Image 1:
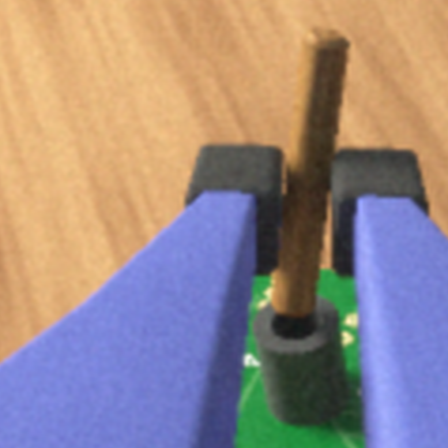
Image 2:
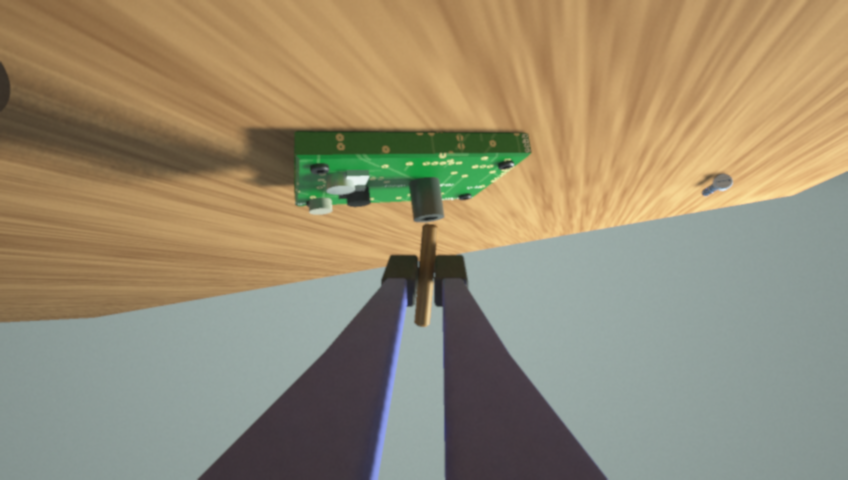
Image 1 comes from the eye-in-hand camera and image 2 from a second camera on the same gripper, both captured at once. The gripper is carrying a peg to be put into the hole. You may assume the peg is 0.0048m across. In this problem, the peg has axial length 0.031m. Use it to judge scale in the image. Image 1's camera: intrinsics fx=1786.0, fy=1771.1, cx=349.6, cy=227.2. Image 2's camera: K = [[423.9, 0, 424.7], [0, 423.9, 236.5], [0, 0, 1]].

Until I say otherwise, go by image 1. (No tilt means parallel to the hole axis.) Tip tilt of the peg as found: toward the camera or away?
As found, the tip is tilted 15.4° toward the camera.
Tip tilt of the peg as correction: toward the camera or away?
As correction, the tip should be tilted 15.4° away from the camera.
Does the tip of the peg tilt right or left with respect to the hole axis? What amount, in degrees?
14.8 degrees left
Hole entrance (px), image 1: [296, 322]
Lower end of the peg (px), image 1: [292, 309]
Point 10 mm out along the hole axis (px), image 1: [284, 253]
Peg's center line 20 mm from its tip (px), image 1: [313, 137]
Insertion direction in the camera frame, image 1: [0.10, 0.75, 0.65]
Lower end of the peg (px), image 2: [430, 224]
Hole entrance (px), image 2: [428, 218]
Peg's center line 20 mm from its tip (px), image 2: [424, 289]
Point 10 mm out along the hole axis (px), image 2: [433, 251]
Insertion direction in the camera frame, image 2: [-0.13, -0.98, 0.18]
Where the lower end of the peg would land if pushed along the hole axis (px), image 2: [429, 218]
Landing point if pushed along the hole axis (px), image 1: [294, 321]
